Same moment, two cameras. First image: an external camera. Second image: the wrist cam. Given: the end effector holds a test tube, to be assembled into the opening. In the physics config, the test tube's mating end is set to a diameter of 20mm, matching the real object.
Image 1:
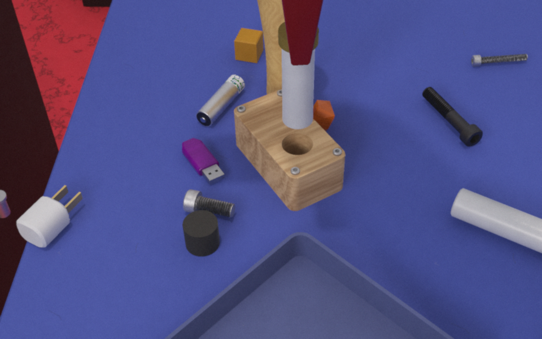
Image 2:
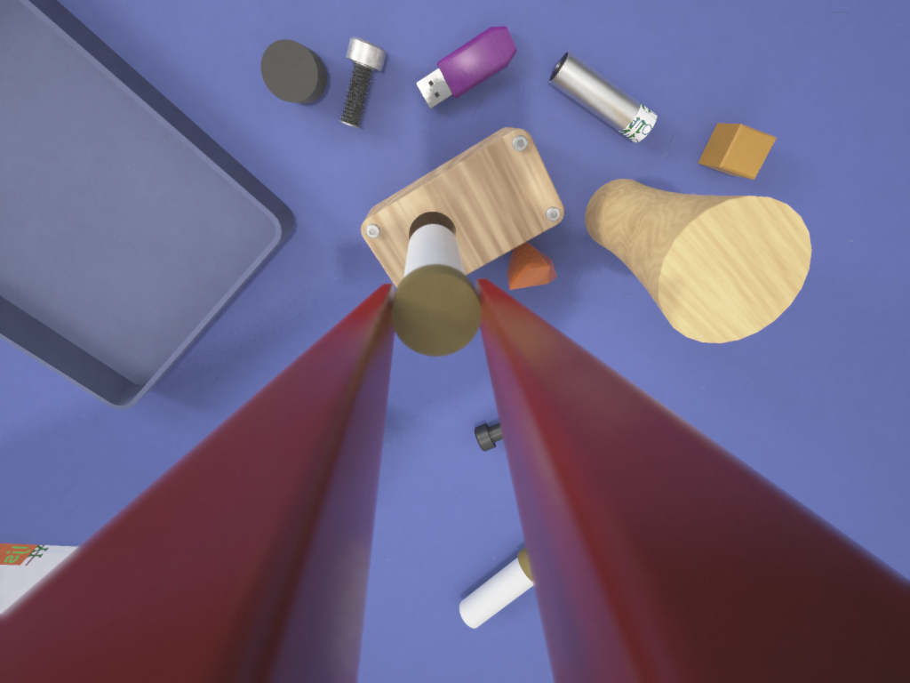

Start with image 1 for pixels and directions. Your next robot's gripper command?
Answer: It's lined up and straight, so push it straight in.
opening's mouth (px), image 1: (297, 144)
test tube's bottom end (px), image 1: (297, 119)
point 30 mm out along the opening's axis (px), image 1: (297, 110)
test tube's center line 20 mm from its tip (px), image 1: (297, 96)
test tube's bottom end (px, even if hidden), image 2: (433, 248)
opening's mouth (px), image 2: (432, 235)
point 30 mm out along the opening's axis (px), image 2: (433, 253)
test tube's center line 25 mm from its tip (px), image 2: (434, 266)
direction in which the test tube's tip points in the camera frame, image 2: [-0.05, -0.42, 0.91]
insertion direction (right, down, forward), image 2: [-0.05, -0.42, 0.91]
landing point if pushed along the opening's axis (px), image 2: (432, 235)
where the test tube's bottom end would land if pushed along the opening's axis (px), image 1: (297, 144)
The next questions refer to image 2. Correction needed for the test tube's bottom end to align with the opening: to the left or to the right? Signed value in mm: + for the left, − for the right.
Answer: 0
